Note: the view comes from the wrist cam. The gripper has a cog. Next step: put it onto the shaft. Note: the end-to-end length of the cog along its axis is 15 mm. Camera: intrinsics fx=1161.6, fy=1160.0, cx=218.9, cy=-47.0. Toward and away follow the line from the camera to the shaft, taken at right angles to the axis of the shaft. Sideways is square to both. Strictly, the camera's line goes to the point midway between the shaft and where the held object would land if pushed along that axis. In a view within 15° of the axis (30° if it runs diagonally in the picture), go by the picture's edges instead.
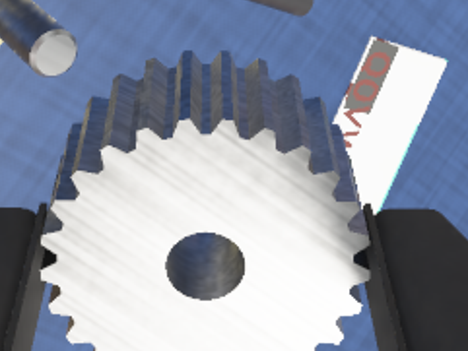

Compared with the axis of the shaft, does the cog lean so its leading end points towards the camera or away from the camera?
away

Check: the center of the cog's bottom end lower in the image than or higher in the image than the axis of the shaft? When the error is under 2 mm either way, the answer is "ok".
ok

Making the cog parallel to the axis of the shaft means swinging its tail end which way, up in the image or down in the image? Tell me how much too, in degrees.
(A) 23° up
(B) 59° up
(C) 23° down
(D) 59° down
A
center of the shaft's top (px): [56, 55]
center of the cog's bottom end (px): [205, 183]
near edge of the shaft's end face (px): [42, 43]
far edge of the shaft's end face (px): [69, 67]
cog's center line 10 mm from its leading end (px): [205, 238]
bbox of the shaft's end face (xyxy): [35, 35, 75, 75]
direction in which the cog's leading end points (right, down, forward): [-0.01, -0.33, 0.94]
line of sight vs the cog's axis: 31°

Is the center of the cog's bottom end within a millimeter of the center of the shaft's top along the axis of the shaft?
no
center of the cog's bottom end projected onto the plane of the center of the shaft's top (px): [61, 54]
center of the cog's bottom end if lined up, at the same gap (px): [200, 185]
